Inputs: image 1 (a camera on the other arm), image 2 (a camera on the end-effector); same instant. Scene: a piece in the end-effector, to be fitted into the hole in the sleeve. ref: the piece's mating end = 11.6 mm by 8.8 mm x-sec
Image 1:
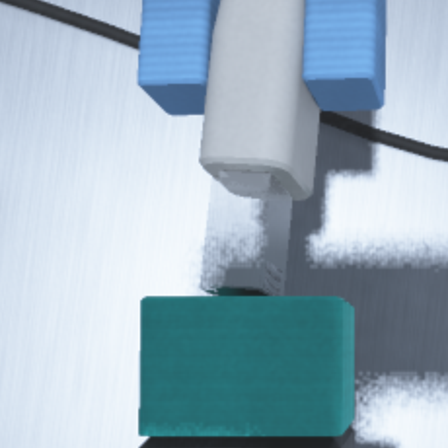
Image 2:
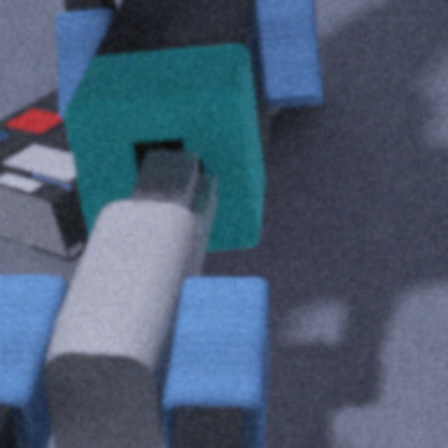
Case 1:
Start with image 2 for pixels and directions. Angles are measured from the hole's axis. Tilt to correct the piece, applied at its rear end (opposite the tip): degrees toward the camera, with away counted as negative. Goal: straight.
6°

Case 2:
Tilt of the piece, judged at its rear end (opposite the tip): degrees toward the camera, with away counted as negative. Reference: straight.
-6°

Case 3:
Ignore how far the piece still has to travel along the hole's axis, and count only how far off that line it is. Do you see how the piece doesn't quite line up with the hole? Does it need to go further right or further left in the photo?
It needs to go further left.

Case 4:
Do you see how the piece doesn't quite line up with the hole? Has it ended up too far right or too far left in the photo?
It's ended up too far right.

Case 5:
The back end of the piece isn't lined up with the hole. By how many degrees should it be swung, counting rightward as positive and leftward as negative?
+2°

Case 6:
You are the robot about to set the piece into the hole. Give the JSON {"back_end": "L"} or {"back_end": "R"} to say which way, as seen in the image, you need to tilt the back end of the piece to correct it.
{"back_end": "R"}

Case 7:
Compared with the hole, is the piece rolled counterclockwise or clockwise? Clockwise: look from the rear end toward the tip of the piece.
Clockwise

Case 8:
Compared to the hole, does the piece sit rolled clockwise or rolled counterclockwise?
Clockwise
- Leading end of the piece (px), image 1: (246, 294)
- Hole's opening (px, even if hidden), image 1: (257, 301)
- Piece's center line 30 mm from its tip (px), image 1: (268, 75)
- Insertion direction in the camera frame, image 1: [0.00, 1.00, -0.05]
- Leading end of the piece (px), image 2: (175, 186)
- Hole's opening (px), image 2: (163, 179)
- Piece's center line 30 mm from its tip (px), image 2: (123, 351)
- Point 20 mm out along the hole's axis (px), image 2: (140, 266)
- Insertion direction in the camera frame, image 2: [0.00, -0.35, 0.94]
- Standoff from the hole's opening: 1 mm
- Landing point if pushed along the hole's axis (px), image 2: (176, 183)
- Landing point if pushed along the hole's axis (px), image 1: (246, 301)

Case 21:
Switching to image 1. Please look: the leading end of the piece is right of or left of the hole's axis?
Left

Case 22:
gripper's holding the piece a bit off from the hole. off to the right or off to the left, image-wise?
to the left

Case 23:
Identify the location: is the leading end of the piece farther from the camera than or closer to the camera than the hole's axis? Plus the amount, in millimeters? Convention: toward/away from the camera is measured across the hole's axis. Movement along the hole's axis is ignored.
Farther, 1 mm
